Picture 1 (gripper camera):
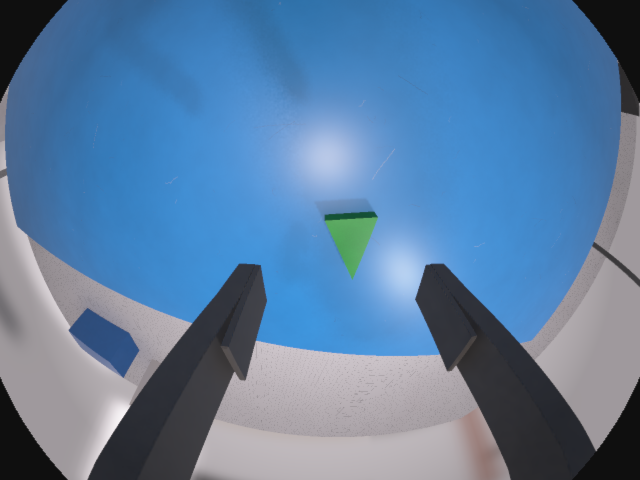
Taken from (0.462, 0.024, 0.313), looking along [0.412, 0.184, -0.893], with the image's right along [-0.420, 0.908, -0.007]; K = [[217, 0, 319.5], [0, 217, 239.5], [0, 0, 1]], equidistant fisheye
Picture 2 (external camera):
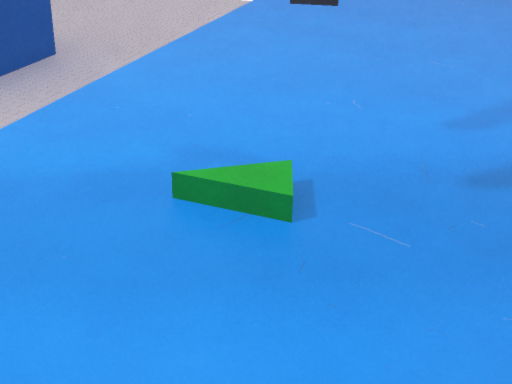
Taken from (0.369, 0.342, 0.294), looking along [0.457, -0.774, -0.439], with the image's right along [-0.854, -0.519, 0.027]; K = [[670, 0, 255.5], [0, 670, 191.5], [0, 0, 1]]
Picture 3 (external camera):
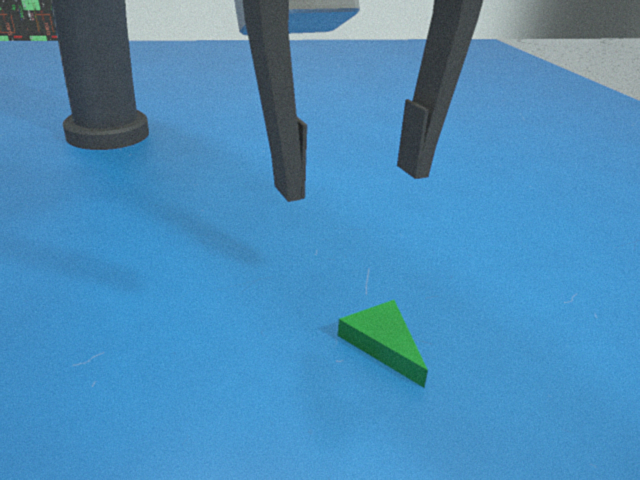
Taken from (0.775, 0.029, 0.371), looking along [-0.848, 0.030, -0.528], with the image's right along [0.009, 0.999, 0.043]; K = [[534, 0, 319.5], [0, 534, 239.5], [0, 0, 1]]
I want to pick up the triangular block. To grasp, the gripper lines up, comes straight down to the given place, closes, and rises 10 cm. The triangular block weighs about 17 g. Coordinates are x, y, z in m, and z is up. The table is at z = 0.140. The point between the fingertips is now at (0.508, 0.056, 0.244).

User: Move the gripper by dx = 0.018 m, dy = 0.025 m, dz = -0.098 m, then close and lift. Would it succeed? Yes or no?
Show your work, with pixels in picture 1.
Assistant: Open fingertips: (311, 237) and (386, 238)
Their height above the table: 0.006 m
Way in: clear.
The fingers overlap it by 0.008 m from their tips.
Width at the pads: 0.034 m
Once gripped, the pads press on it about 20° from head-on.
Weight: about 17 g
Center of mass: (351, 237), 0.000 m horizontally from the middle of where it's gripped
The pads can hold that.
Answer: Yes
